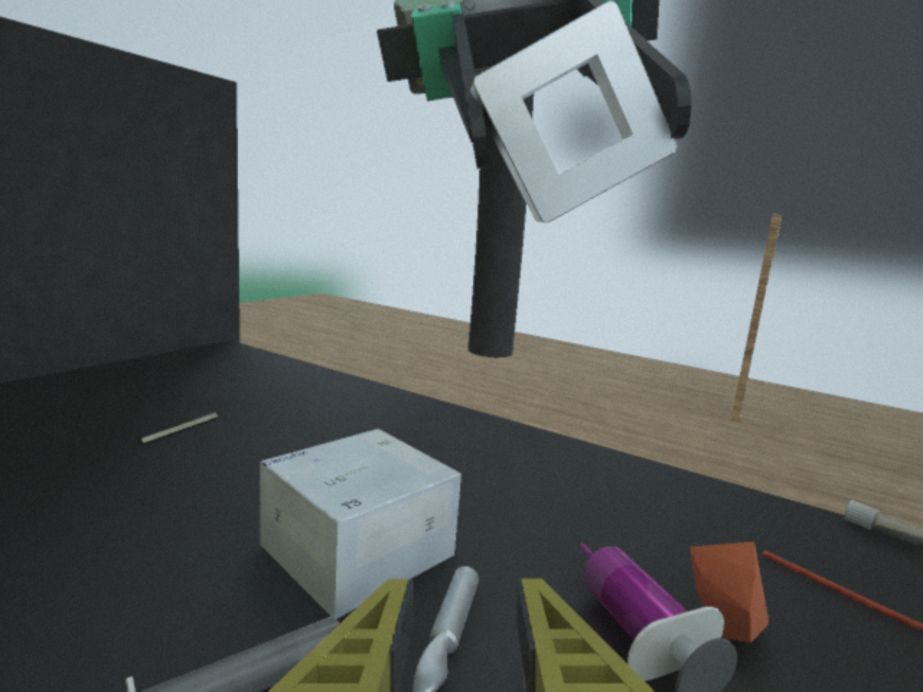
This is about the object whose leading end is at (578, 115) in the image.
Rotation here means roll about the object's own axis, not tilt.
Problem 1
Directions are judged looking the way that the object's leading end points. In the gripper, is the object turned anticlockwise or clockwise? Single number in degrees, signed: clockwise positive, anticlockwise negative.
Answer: +20

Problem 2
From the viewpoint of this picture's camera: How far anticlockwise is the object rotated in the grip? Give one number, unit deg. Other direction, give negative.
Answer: +20

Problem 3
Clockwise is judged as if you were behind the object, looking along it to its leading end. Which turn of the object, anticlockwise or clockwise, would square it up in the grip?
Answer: Anticlockwise

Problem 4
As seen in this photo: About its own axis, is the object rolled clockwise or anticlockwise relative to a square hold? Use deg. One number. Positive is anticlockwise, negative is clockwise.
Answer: +20
